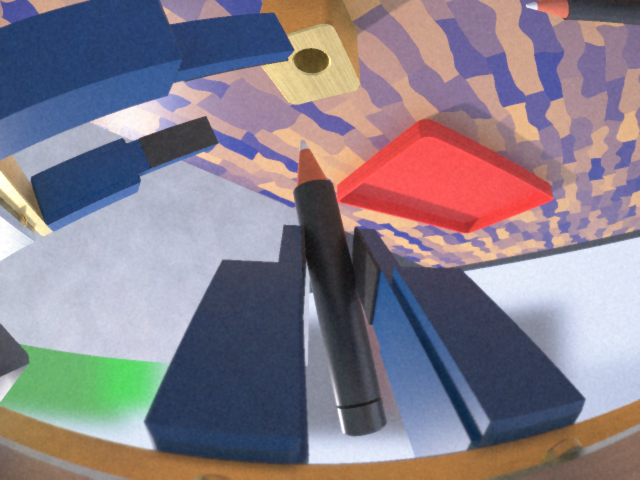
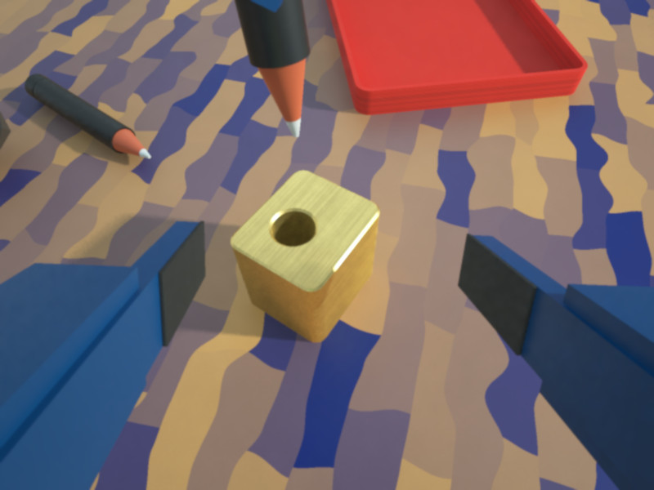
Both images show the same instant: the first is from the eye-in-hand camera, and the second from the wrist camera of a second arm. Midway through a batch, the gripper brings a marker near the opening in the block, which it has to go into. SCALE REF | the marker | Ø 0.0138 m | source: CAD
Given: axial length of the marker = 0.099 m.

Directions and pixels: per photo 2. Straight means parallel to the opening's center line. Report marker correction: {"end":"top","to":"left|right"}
{"end":"top","to":"right"}

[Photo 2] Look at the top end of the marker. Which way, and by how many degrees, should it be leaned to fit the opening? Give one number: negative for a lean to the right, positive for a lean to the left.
-5°

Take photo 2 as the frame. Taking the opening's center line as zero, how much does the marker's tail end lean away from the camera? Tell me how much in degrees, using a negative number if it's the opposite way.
12

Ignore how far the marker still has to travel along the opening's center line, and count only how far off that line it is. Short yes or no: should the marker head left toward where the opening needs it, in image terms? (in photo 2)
Yes

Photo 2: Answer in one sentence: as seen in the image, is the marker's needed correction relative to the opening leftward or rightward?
Its needed correction is leftward.

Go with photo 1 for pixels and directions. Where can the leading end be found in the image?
(302, 140)

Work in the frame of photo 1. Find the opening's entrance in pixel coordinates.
(311, 62)

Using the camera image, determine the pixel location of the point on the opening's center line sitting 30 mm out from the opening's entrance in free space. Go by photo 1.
(308, 117)

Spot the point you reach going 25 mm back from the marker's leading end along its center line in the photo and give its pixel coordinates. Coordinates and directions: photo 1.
(316, 202)

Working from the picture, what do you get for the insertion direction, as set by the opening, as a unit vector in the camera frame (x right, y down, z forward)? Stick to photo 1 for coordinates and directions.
[0.02, -0.95, 0.31]

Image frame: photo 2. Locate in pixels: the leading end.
(296, 136)

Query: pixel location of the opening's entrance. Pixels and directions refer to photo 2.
(293, 226)

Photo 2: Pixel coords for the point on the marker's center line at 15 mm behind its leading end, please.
(284, 78)

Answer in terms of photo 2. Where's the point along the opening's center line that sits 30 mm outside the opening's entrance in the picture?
(284, 159)

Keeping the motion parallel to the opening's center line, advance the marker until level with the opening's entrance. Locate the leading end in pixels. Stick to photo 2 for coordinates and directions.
(305, 226)

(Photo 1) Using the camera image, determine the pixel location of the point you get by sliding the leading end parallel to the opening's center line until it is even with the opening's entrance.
(306, 67)
